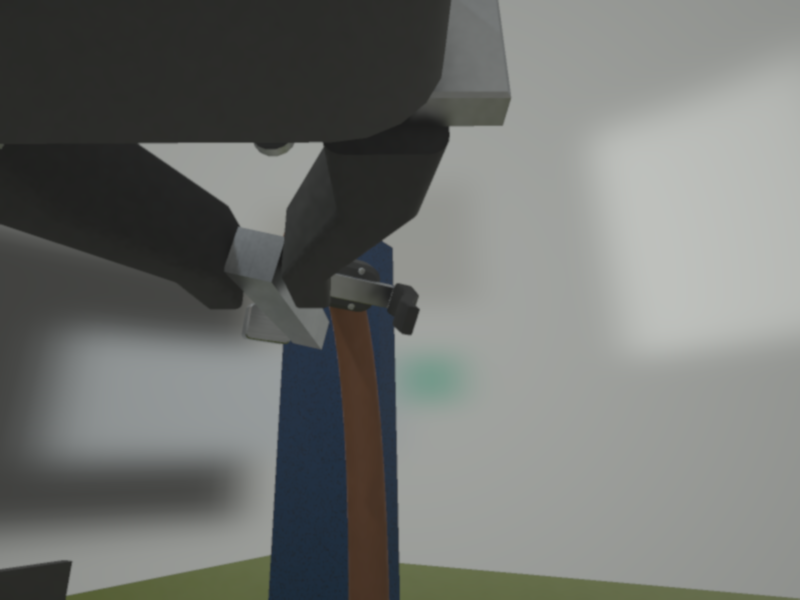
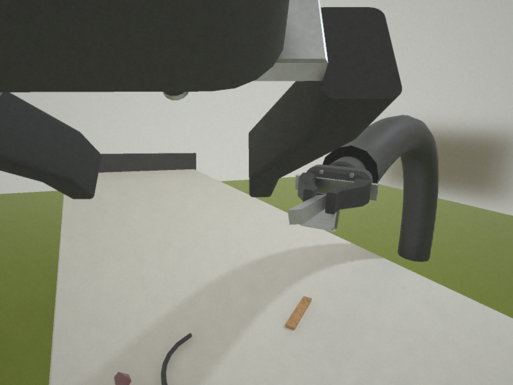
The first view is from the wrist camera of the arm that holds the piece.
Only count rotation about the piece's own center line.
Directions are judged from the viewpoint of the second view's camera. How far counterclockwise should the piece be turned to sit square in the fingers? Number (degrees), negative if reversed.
-14
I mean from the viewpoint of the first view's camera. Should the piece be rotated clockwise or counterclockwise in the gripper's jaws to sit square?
counterclockwise
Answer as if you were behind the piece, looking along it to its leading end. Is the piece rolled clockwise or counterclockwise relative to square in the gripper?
clockwise
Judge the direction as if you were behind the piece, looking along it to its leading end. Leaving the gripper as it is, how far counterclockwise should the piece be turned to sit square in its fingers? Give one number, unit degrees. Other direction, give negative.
14
